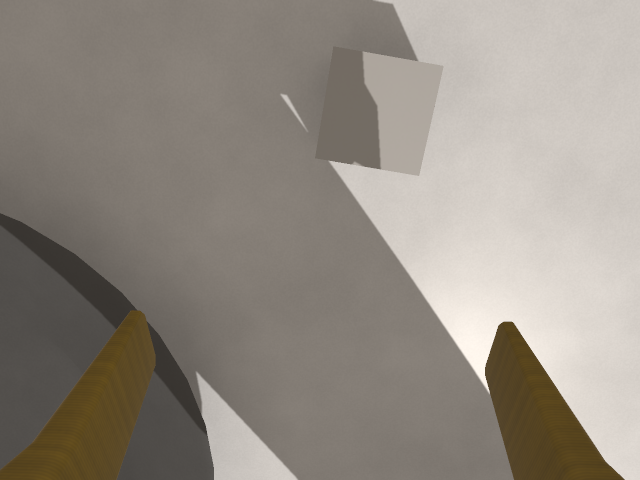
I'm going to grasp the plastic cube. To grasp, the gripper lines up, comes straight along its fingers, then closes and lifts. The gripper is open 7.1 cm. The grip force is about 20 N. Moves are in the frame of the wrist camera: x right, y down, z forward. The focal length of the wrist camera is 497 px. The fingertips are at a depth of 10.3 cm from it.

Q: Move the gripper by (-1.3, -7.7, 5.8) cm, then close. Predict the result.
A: A finger hits the plastic cube on the way in.

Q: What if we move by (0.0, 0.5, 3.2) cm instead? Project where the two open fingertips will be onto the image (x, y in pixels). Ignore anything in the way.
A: (190, 329) and (450, 337)

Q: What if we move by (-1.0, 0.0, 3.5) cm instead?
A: (159, 311) and (413, 319)
